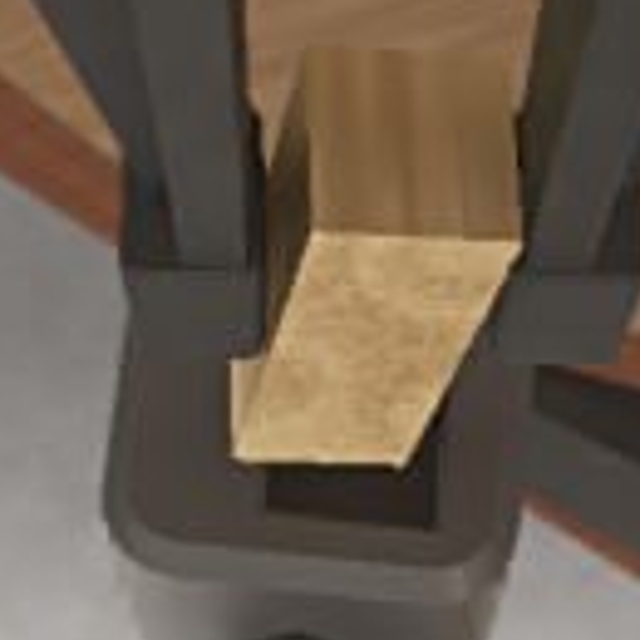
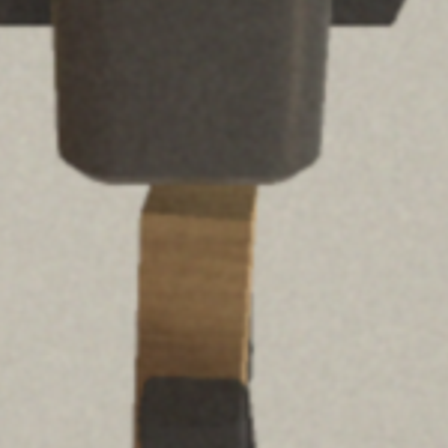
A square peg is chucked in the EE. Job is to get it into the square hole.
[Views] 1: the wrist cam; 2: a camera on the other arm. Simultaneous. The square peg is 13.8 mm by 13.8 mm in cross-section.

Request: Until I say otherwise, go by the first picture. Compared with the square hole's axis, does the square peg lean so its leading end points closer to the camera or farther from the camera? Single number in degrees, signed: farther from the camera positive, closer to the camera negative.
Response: -1
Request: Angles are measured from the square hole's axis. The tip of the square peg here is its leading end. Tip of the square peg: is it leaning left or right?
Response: Left.
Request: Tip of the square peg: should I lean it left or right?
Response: Right.
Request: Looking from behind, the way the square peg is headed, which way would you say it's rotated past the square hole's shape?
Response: Counterclockwise.
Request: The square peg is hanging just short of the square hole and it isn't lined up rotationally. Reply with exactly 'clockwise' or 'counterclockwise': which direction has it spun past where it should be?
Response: counterclockwise
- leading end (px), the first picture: (316, 382)
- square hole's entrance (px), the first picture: (357, 434)
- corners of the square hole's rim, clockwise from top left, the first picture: (282, 348), (449, 365), (434, 522), (263, 504)
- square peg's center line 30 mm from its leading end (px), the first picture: (389, 201)
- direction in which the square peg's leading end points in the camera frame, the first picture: [-0.18, 0.33, 0.93]
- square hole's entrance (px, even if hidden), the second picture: (200, 134)
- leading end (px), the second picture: (201, 196)
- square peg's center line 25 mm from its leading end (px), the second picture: (192, 369)
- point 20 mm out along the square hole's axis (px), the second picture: (197, 270)
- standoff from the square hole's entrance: 11.0 mm
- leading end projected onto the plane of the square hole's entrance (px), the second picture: (202, 120)
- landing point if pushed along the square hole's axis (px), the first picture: (314, 434)
